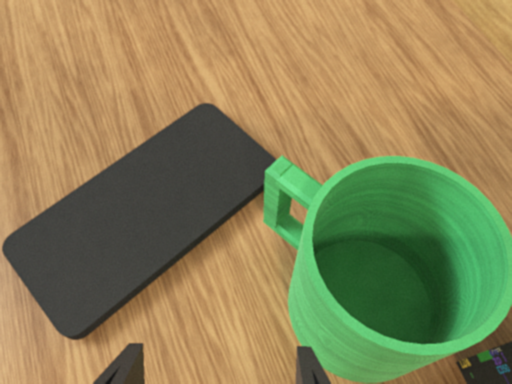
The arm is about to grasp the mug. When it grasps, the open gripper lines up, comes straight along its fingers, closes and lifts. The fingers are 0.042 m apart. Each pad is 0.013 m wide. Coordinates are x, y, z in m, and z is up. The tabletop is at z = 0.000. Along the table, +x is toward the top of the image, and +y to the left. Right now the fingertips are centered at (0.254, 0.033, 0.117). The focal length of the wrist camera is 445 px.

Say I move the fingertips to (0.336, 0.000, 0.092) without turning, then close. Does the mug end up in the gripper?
No

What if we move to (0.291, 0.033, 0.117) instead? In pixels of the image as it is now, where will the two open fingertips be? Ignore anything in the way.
(158, 238) and (290, 240)

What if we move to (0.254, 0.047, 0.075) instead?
(130, 380) and (248, 383)

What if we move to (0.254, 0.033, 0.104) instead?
(153, 370) and (292, 372)

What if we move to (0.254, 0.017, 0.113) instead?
(203, 366) and (350, 368)
